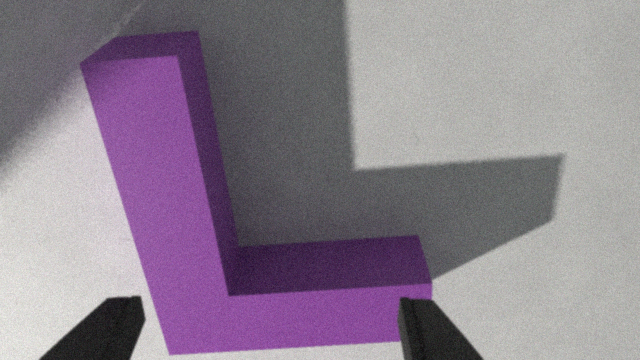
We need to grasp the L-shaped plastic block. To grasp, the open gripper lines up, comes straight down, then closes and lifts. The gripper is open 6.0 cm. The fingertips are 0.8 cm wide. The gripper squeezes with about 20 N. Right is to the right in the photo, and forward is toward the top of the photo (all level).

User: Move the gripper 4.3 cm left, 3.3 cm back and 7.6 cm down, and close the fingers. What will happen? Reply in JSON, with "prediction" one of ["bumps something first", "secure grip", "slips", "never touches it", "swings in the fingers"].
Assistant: {"prediction": "secure grip"}

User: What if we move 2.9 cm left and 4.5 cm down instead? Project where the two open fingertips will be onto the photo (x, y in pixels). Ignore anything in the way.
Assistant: [90, 206] and [284, 207]

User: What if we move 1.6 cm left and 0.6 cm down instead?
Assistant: [87, 290] and [331, 291]
